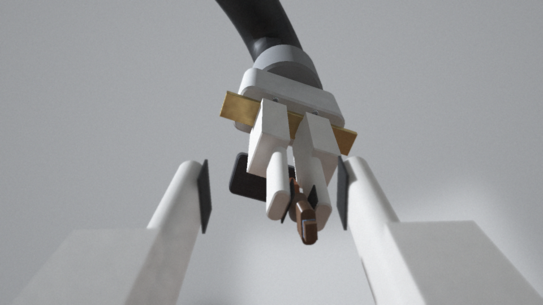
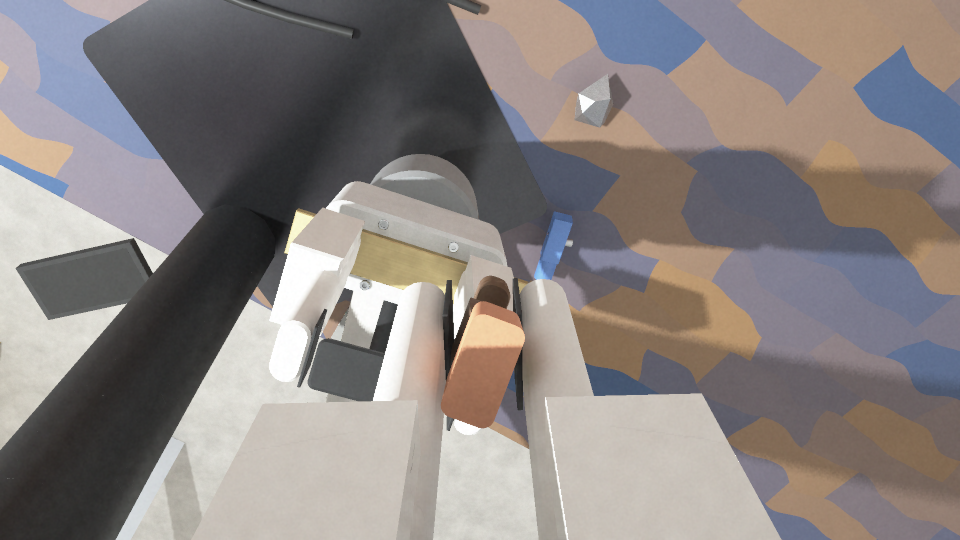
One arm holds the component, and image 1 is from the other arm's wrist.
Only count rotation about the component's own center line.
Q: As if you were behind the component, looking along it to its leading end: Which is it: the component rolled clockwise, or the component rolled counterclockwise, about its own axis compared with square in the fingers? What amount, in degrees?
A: 22° clockwise

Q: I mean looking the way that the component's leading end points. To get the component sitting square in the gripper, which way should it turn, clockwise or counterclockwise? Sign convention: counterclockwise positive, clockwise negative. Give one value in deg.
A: 22

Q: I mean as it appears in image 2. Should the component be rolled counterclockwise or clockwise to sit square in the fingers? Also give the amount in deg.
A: 22° counterclockwise
